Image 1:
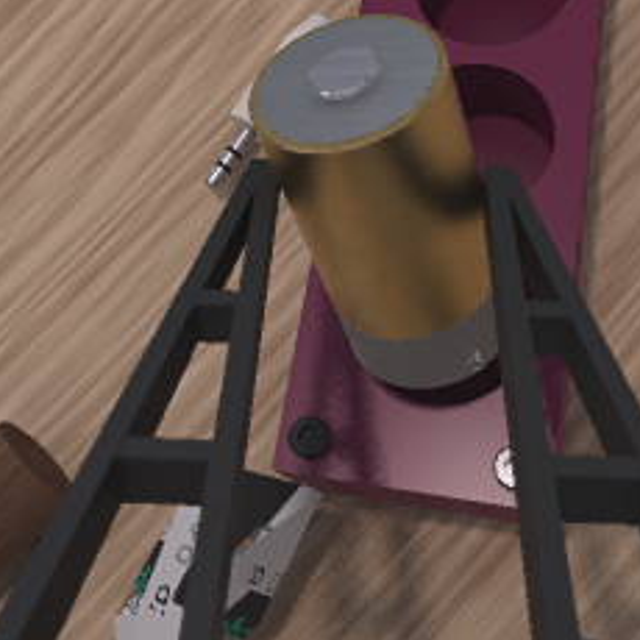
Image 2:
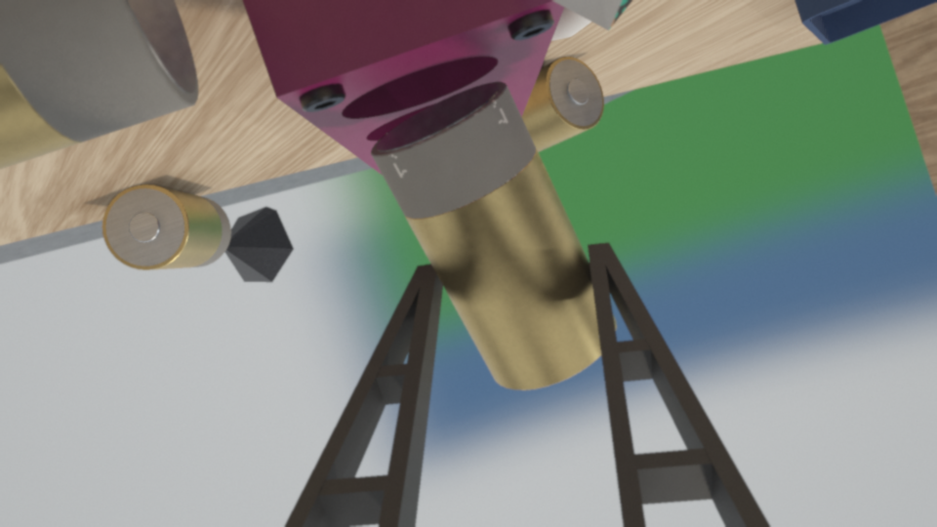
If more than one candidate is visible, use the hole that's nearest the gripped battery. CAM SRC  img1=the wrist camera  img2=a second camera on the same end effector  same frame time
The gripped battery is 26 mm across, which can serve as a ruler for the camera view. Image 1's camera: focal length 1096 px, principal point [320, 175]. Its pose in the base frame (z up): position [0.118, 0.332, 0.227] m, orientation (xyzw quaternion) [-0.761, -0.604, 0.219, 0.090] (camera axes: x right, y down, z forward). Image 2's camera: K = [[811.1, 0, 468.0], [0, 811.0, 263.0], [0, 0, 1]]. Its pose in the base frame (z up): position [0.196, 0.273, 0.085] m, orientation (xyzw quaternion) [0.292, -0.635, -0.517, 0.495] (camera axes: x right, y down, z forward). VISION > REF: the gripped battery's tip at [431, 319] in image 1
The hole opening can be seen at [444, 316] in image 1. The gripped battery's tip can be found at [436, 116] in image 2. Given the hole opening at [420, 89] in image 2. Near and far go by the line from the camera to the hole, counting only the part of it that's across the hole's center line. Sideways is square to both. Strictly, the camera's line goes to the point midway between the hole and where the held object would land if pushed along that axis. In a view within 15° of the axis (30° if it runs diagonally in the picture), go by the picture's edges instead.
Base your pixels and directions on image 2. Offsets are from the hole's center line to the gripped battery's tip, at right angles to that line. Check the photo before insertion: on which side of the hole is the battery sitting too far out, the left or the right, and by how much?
The right, 1 mm
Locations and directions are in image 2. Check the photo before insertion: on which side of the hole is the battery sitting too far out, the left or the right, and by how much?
The right, 1 mm
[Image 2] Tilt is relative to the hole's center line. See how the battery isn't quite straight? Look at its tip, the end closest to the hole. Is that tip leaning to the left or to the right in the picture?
Left
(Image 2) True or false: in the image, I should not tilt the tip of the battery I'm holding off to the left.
True
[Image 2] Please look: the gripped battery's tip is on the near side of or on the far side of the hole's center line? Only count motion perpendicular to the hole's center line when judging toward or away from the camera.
Near side
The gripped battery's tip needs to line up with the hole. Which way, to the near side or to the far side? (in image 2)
Far side
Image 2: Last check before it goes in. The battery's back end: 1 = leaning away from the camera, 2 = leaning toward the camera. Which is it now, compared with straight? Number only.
1
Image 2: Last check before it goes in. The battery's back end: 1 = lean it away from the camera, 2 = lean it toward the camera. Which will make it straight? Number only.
2
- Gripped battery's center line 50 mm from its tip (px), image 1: [345, 77]
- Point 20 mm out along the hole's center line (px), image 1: [427, 276]
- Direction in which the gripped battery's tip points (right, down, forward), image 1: [0.28, 0.69, 0.66]
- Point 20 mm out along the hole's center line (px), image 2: [458, 198]
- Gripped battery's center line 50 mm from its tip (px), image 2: [553, 347]
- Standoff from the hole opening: 6 mm
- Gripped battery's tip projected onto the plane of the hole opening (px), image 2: [425, 84]
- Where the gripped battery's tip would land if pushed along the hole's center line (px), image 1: [435, 329]
